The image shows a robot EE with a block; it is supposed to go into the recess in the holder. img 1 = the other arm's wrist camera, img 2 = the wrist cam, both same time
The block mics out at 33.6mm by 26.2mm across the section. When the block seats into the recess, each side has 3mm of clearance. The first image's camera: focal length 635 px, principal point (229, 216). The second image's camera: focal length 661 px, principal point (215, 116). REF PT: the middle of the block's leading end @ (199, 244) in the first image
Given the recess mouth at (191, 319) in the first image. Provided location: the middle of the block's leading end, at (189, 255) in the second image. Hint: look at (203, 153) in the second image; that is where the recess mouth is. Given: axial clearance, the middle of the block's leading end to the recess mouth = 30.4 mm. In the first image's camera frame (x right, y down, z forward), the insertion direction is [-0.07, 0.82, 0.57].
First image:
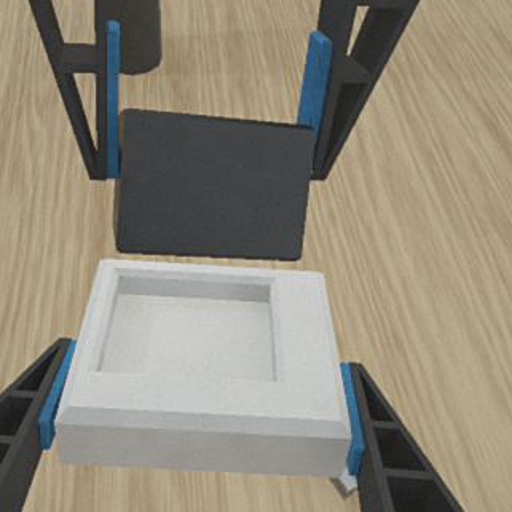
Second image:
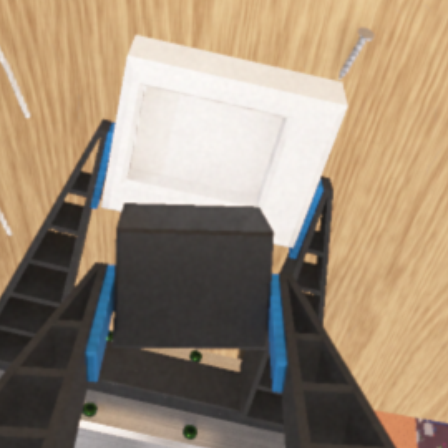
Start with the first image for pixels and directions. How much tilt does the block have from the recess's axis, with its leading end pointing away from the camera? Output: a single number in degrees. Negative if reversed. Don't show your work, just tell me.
-26
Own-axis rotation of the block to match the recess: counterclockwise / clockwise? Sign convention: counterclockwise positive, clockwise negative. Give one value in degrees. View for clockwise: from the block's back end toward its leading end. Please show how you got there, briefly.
Across its leading end, its midline runs from (117, 239) to (277, 248)
Matched to the recess, that would run from (118, 237) to (279, 250)
So it's rolled about 10° counterclockwise
Answer: -10
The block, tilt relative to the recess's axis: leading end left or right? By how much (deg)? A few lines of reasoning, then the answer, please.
Leading end at (199, 244)
20 mm back along its center line: (208, 142)
If it were straight, that would be at (204, 155)
The difference has a component of 3.3 px right
At about 5.38 px/mm, that's 3.3 / 5.38 = 0.6 mm
Its back end leans asin(0.6 / 20) = 2° that way, so its leading end points left
Answer: Left, 2 degrees
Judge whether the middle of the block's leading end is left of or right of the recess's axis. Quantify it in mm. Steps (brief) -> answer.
Leading end at (199, 244), recess at (191, 319)
Gap along the axis ≈ 30.4 mm
Pushed straight in, it lands at (193, 352)
Its miss has a component of 3.6 px right
Scale that way ≈ 4.33 px/mm
Offset = 3.6 / 4.33 = 0.8 mm
Answer: Right, 0.8 mm
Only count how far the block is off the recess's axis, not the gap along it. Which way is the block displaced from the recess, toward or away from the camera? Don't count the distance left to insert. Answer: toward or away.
toward
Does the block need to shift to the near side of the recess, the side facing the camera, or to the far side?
far
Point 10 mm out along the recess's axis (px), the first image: (193, 288)
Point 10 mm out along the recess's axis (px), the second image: (200, 173)
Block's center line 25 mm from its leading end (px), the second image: (193, 291)
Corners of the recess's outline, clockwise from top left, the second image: (143, 88), (287, 121), (257, 211), (125, 182)
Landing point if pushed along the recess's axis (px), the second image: (199, 182)
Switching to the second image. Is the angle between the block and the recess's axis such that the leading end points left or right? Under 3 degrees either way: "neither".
Left
